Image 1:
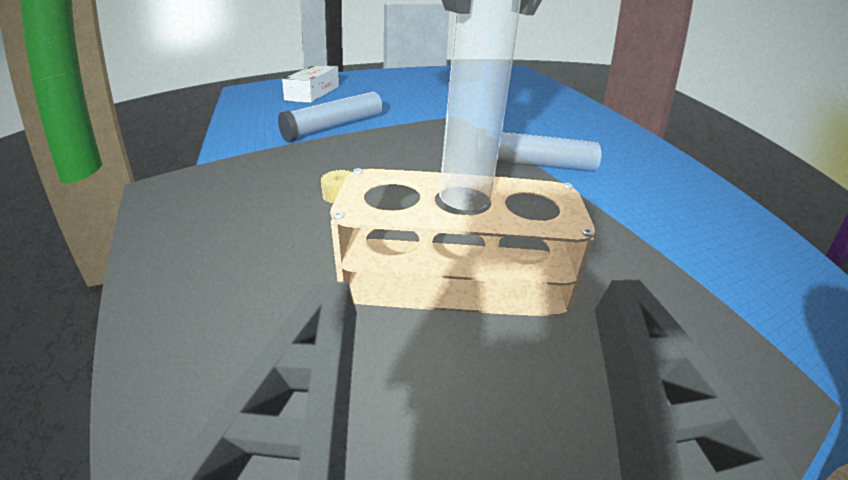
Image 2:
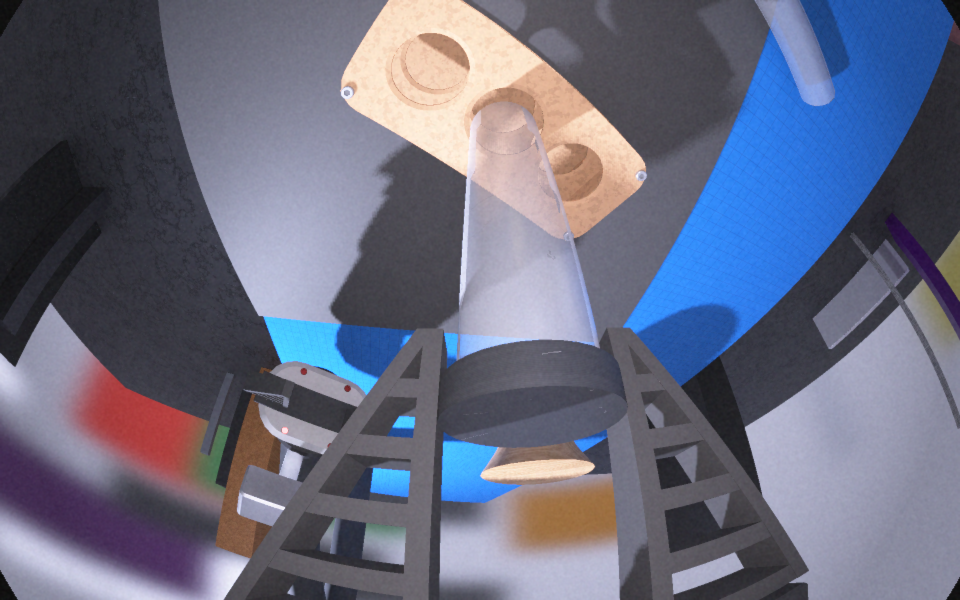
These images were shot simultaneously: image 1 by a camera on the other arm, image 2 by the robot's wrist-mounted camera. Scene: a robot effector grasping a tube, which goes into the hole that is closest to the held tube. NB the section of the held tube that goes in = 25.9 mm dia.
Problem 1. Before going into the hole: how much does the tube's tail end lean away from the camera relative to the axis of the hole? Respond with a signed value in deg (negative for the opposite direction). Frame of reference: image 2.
3
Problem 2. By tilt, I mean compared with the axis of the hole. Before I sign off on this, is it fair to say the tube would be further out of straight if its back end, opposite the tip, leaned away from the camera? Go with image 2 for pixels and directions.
Yes
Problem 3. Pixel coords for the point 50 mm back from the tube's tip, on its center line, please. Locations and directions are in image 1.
(476, 103)
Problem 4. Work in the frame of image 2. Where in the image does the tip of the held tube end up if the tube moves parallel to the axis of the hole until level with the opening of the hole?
(503, 129)
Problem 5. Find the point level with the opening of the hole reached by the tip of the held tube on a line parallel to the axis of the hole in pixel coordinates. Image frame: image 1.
(464, 201)
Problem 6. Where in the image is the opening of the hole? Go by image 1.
(463, 198)
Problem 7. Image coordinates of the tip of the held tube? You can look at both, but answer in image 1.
(464, 197)
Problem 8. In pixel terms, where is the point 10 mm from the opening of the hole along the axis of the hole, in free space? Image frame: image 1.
(464, 181)
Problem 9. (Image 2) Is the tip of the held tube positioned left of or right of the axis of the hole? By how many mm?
Left, 1.8 mm
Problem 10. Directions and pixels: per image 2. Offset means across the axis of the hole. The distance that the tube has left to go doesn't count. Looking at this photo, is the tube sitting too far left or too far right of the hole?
It's sitting too far left.
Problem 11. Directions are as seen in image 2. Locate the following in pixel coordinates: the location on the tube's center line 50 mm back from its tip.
(512, 202)
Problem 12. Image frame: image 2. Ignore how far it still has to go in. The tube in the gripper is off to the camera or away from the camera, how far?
Away from the camera, 2.3 mm.
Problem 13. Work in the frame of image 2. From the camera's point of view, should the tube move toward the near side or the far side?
Toward the near side.
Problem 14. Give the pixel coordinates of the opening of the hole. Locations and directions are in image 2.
(506, 123)
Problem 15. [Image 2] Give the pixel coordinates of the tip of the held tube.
(503, 131)
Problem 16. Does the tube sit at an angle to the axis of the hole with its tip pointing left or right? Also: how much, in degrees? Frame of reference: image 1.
Left, 2°
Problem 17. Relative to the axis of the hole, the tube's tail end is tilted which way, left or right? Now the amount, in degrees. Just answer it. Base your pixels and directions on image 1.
Right, 2°
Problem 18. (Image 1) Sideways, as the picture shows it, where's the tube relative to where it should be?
Too far right
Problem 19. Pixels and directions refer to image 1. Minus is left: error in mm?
0.7 mm
